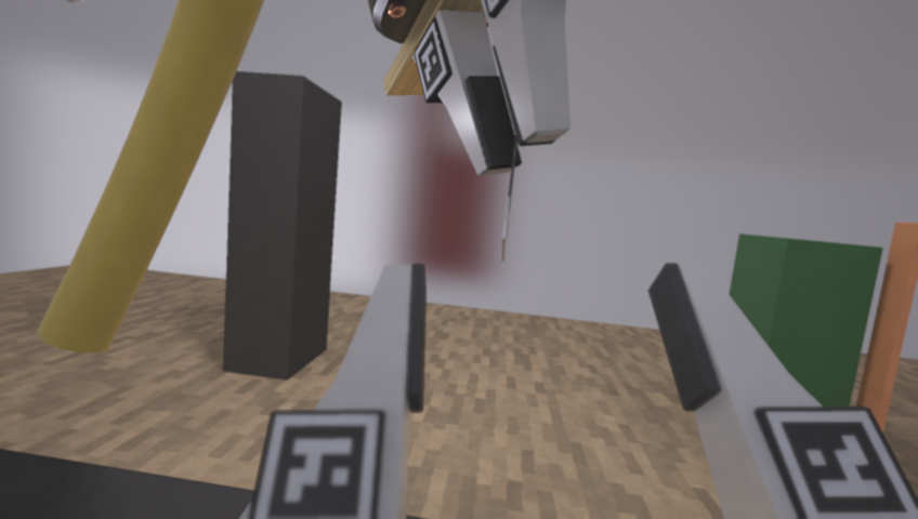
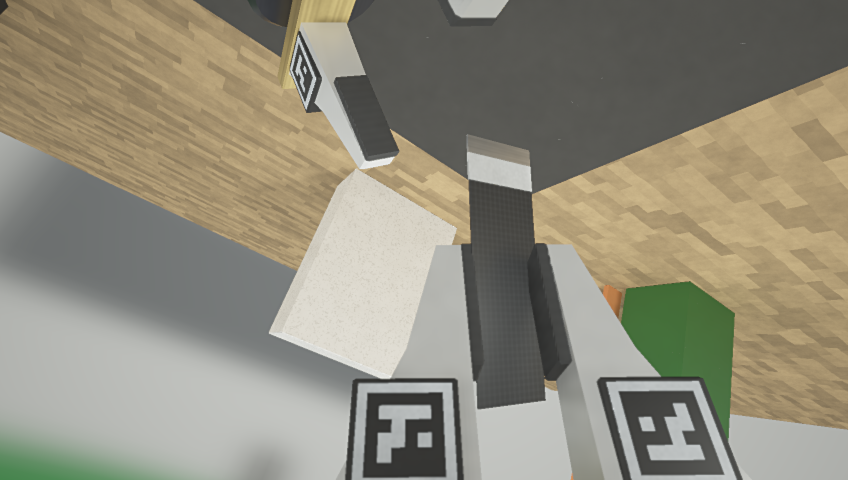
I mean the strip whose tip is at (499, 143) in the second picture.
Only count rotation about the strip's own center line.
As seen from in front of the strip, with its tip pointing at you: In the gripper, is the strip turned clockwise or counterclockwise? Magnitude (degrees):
30° counterclockwise
